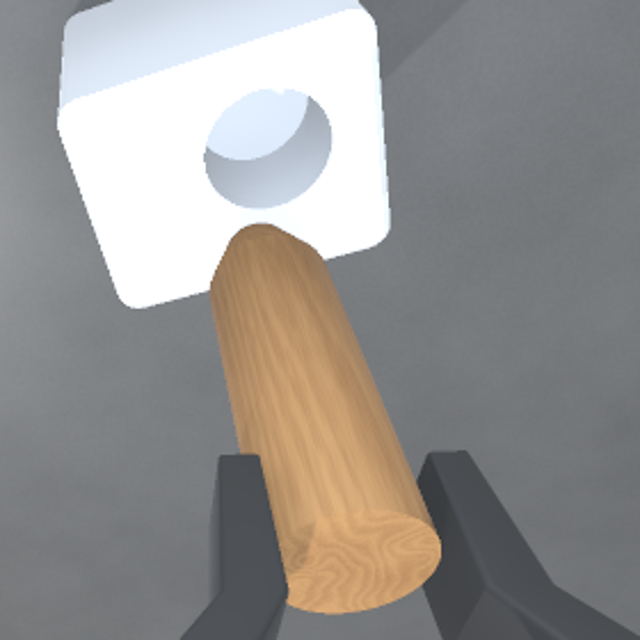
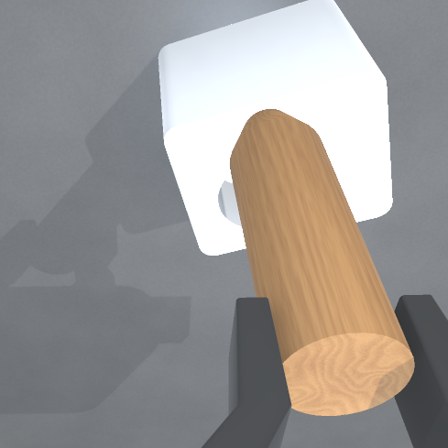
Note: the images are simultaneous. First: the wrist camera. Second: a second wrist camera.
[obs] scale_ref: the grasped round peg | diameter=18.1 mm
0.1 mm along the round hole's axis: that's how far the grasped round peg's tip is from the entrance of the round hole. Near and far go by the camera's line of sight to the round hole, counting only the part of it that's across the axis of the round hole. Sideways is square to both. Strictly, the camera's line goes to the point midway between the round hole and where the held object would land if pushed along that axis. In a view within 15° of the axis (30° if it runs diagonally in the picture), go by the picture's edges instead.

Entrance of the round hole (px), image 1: (267, 151)
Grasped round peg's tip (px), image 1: (256, 250)
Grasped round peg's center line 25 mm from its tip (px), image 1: (285, 344)
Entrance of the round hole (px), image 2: (260, 195)
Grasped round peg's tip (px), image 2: (267, 130)
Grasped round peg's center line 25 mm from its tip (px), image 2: (289, 204)
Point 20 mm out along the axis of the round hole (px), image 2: (274, 255)
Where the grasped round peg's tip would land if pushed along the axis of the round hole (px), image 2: (267, 130)
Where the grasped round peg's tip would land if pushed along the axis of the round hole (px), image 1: (256, 249)
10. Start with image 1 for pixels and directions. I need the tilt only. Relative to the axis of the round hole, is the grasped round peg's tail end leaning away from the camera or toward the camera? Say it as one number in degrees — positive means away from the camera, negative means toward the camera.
0.0
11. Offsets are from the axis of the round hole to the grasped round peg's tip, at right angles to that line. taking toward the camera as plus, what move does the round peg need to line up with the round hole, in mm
+15.7 mm
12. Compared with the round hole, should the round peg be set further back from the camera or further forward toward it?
Further forward
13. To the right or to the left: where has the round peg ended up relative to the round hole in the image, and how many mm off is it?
To the left, 6.3 mm
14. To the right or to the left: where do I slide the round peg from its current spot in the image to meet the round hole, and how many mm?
To the right, 6.3 mm
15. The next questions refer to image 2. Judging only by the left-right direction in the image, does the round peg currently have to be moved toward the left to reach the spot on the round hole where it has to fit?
Yes
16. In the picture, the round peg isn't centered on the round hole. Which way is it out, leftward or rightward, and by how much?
Rightward, 5.1 mm
